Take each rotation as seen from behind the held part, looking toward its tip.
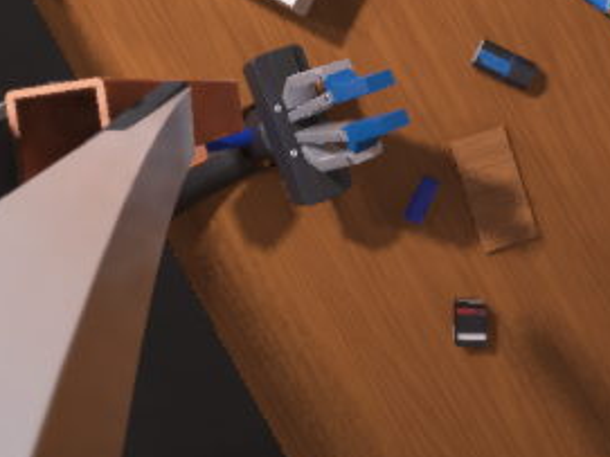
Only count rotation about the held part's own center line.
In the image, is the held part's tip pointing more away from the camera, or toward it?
away

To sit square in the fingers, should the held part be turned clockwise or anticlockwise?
clockwise
